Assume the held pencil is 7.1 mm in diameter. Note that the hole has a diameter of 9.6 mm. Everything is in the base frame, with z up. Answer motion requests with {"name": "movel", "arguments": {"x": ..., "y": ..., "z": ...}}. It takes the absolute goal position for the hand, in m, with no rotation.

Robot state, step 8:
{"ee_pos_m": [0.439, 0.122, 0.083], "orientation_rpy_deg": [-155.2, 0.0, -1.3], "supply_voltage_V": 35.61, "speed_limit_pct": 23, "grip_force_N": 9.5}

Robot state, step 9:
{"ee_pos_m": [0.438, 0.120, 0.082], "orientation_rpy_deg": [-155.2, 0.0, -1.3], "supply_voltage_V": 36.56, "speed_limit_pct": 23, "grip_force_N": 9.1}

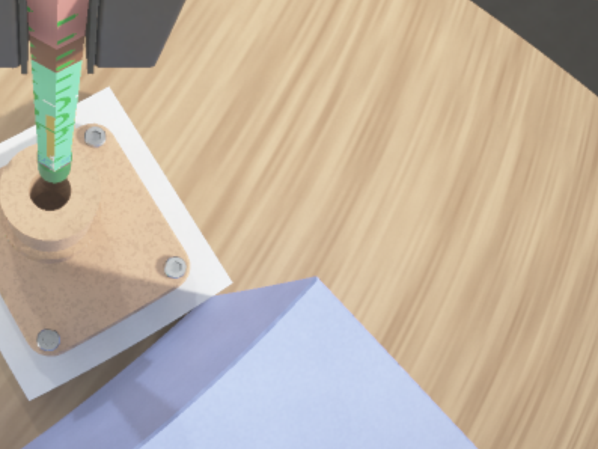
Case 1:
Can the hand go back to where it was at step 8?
{"name": "movel", "arguments": {"x": 0.439, "y": 0.122, "z": 0.083}}

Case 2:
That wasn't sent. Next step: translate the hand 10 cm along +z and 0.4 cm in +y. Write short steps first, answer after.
Now at [0.438, 0.120, 0.082]
Move by [0.000, 0.004, 0.100]
x: 0.438 + 0.000 = 0.438
y: 0.120 + 0.004 = 0.124
z: 0.082 + 0.100 = 0.182
Answer: {"name": "movel", "arguments": {"x": 0.438, "y": 0.124, "z": 0.182}}

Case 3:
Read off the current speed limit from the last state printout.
23%
